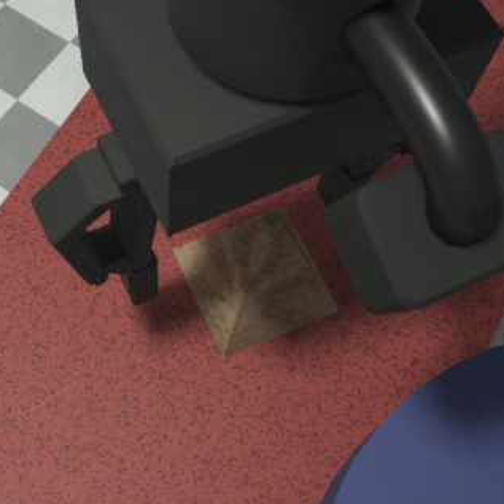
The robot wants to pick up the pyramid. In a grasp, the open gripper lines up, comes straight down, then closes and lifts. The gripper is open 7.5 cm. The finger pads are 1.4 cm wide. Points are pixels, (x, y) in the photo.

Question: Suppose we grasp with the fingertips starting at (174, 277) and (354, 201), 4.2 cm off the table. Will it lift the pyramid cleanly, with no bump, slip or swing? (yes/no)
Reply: yes
